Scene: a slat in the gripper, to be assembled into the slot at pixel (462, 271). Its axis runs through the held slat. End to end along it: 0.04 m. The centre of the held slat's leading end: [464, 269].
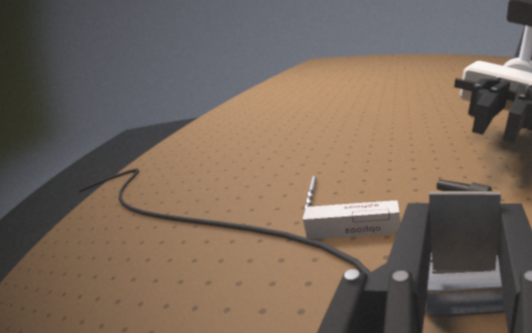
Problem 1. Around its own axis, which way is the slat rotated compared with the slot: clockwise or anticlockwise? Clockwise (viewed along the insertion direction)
Clockwise
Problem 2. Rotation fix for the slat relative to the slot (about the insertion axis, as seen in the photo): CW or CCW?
CCW
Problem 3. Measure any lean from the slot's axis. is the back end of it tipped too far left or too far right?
left
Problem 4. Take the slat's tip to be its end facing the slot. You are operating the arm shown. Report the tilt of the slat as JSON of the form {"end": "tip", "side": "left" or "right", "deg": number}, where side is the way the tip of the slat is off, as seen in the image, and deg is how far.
{"end": "tip", "side": "right", "deg": 2.3}
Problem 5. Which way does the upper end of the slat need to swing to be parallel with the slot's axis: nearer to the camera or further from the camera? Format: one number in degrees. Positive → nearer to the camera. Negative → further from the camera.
-0.9
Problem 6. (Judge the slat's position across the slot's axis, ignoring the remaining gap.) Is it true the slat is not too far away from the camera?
Yes
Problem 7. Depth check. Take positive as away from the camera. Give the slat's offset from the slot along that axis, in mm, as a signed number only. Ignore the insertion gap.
-6.6
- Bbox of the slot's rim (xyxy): [431, 268, 492, 274]
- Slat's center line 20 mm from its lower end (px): [464, 233]
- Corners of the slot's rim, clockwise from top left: [431, 271], [491, 268], [492, 271], [432, 274]
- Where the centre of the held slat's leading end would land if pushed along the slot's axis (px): [463, 280]
